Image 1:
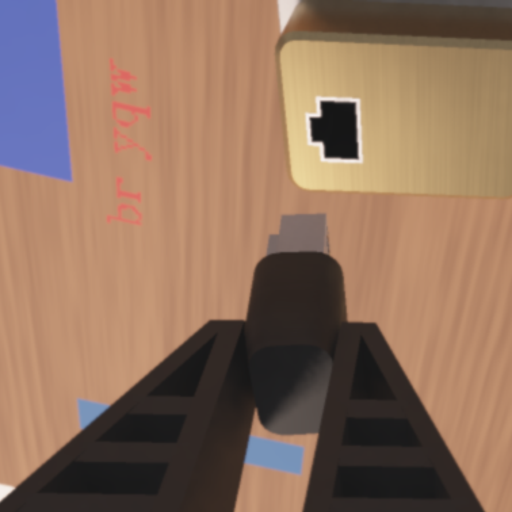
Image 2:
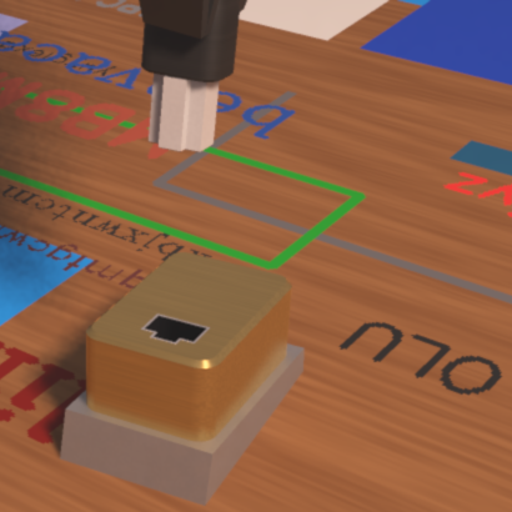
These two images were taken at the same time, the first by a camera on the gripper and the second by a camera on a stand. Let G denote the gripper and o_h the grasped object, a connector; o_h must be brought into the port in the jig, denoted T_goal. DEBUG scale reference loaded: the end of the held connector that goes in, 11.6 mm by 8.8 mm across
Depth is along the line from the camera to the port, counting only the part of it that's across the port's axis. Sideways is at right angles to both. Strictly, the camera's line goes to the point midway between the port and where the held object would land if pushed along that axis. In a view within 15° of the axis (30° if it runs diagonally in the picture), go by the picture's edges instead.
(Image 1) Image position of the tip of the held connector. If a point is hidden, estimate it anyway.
(307,246)
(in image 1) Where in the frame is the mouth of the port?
(339,130)
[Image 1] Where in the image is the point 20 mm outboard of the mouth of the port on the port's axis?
(325,179)
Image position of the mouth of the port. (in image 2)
(175,328)
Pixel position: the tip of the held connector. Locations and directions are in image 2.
(180,143)
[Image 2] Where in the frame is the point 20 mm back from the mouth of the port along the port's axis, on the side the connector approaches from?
(178,246)
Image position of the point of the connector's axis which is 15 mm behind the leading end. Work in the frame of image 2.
(186,71)
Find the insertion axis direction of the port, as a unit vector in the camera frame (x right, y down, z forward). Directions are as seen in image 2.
[0.01, 0.86, 0.51]
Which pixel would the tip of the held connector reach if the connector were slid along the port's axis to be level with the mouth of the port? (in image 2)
(174,326)
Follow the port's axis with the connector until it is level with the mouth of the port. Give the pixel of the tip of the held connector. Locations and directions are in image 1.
(342,127)
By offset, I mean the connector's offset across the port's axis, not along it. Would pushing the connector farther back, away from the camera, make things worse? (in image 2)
Yes
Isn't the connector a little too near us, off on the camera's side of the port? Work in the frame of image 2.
No
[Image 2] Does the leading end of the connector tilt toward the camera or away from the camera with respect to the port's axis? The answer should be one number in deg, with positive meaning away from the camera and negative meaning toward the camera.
-5
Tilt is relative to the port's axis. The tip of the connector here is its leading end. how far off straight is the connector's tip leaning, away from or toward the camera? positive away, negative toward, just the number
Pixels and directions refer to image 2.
-5°
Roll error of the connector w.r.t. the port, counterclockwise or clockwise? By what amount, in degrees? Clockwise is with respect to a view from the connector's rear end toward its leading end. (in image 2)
1° counterclockwise
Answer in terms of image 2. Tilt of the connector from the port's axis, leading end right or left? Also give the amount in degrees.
3° left
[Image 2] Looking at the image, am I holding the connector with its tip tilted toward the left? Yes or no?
Yes
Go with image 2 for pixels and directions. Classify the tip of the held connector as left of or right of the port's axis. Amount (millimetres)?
0.3 mm left
